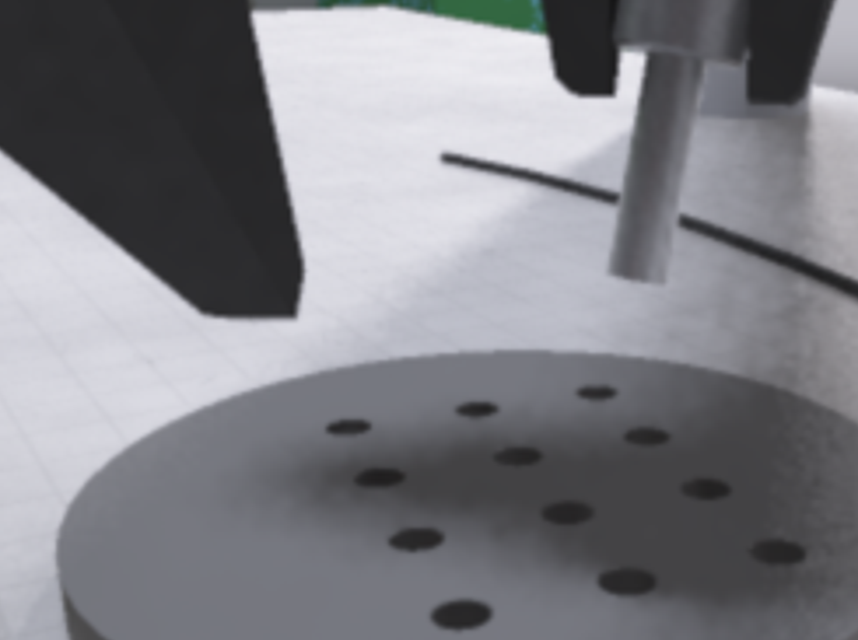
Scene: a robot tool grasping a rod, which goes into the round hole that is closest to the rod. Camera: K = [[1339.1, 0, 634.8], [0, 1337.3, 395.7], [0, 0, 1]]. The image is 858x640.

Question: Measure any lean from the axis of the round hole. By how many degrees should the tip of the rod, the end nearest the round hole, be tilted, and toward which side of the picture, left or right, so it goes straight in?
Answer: 10° to the right
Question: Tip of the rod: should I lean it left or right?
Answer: Right.
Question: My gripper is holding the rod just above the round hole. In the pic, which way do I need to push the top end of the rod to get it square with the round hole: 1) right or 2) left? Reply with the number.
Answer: 2
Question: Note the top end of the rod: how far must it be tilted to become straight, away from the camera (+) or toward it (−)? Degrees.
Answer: -10°
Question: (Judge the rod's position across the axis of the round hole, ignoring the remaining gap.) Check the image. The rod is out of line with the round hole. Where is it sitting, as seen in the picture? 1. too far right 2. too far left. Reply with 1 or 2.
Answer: 1
